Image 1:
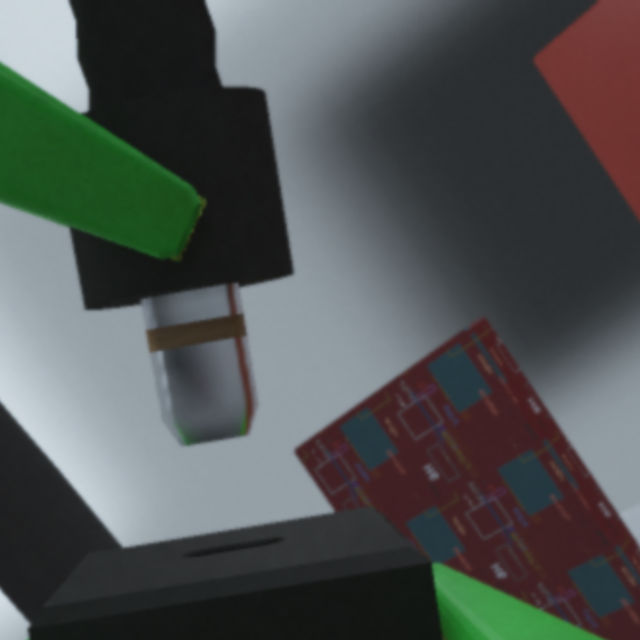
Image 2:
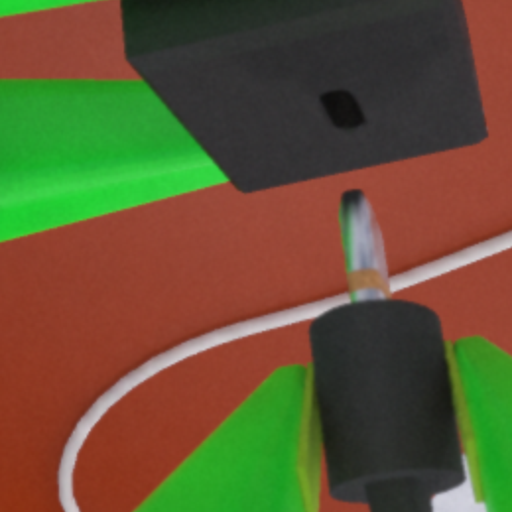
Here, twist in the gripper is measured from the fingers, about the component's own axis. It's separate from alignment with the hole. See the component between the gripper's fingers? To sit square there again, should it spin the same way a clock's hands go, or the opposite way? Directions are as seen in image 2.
It should spin the same way as a clock's hands, by 7°.
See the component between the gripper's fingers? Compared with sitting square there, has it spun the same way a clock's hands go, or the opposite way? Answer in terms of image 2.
It has spun the opposite way to a clock's hands, by 7°.
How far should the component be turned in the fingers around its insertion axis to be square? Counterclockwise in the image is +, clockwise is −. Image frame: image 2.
-7°
